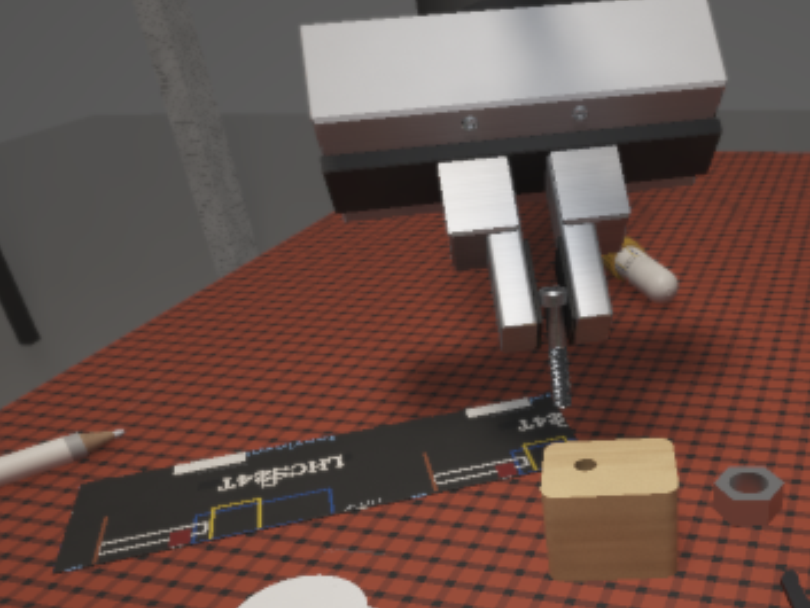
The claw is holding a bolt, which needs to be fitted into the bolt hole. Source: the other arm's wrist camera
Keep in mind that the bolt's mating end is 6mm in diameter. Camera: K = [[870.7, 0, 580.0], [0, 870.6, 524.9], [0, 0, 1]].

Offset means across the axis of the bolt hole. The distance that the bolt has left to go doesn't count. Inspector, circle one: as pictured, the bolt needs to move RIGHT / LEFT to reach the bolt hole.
Right
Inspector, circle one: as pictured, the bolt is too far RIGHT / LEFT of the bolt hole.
Left
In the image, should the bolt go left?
No
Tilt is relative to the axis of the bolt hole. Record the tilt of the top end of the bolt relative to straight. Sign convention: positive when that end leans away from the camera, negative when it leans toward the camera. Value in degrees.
7°
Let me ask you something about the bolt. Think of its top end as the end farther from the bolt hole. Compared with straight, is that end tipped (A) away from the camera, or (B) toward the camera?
A
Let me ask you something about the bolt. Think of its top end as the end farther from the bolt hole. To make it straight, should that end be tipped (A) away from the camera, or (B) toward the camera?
B
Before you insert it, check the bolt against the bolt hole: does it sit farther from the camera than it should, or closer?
Farther
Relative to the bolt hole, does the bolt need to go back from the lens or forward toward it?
Forward toward the lens, 35 mm.
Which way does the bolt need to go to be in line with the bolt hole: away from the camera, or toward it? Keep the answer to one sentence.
It needs to go toward the camera.
